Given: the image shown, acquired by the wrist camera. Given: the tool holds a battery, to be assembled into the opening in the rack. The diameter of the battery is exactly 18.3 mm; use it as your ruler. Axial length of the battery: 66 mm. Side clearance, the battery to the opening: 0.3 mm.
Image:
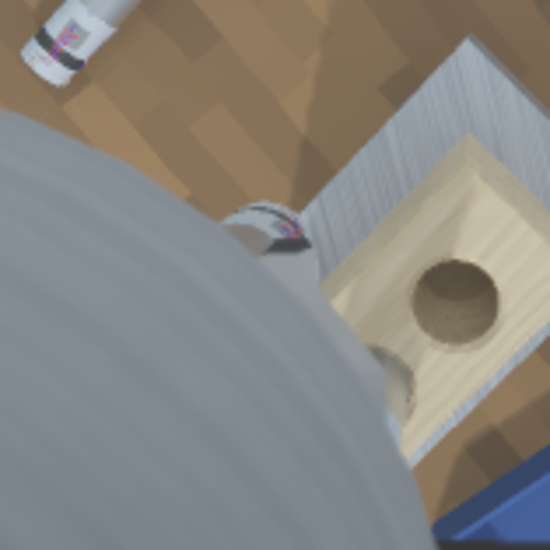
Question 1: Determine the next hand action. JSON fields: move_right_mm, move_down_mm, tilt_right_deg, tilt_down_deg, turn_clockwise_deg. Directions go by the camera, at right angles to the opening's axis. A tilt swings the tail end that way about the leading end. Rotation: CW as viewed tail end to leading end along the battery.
{"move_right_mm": 36.1, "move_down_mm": 15.5, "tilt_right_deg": -1, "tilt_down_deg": 2, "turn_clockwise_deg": 0}
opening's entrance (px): [455, 304]
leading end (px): [267, 248]
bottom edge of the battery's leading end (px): [269, 294]
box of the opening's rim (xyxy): [411, 261, 499, 346]
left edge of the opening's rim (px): [411, 304]
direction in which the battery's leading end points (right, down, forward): [-0.03, -0.19, 0.98]
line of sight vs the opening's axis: 14.8°
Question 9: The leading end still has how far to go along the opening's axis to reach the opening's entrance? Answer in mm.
Hard to tell when looking along the axis: about 11 to 35 mm. A look from the side would settle it.
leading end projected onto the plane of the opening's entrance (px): [281, 233]
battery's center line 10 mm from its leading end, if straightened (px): [257, 259]
